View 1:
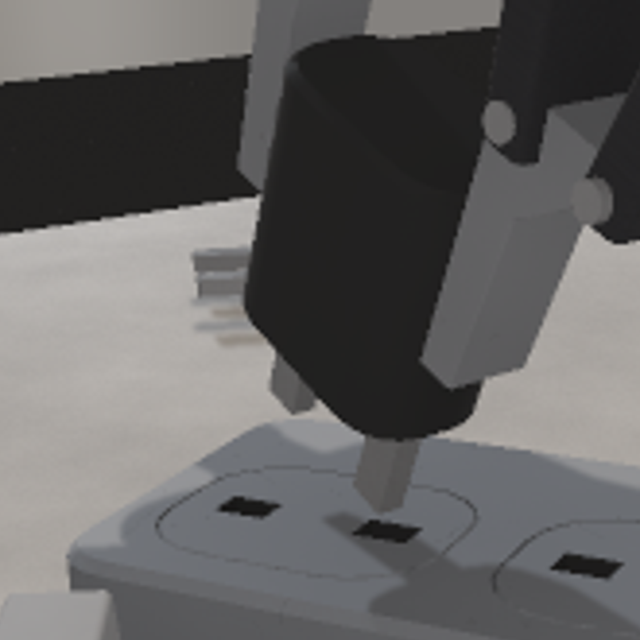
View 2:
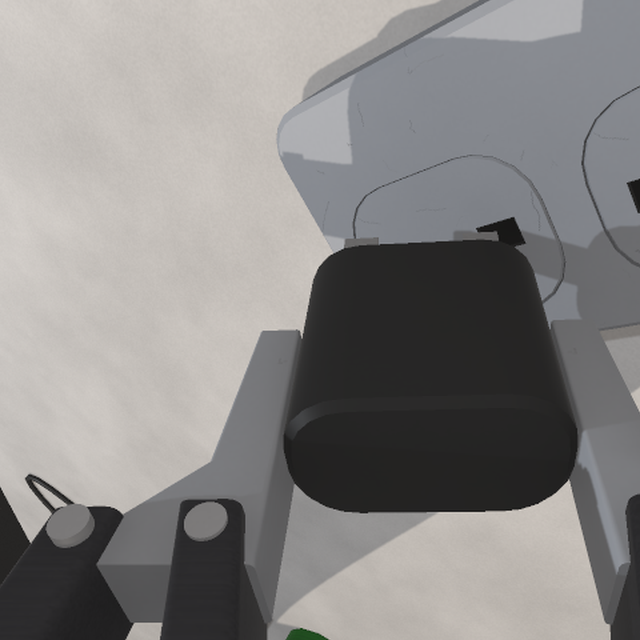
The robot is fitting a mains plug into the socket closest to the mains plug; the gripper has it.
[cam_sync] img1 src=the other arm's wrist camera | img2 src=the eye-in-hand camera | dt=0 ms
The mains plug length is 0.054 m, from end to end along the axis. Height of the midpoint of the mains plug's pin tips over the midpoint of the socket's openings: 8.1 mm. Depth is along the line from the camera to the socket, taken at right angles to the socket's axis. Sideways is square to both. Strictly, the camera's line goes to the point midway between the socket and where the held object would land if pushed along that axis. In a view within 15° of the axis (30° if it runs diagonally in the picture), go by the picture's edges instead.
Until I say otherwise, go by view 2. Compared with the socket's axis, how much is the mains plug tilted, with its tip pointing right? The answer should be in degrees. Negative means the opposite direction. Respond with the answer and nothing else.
-20
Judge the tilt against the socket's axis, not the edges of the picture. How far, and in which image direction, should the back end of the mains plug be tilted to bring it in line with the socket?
20° to the left
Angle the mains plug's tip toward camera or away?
toward
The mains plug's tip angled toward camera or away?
away
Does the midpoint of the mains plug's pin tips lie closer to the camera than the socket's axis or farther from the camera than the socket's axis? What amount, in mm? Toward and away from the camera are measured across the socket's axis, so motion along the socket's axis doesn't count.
2.8 mm closer
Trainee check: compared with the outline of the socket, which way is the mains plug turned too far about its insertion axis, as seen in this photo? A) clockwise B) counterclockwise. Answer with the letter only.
A
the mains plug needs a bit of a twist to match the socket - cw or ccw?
ccw
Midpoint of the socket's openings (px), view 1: (316, 519)
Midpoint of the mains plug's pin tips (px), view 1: (332, 449)
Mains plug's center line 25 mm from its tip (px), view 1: (368, 305)
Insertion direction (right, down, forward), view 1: [0.04, 0.91, 0.42]
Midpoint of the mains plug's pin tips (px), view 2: (420, 243)
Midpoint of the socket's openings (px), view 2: (451, 249)
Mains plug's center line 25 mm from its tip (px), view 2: (423, 324)
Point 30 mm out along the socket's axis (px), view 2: (388, 335)
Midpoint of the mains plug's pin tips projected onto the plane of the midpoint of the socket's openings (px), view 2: (436, 223)
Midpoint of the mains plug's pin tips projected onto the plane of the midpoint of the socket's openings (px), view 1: (334, 502)
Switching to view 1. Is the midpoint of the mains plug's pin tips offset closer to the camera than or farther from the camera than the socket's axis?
Farther
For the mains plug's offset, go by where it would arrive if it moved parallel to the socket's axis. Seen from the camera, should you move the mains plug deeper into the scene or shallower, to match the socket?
Shallower
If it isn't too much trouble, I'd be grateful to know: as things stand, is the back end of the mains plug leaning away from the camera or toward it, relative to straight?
Toward
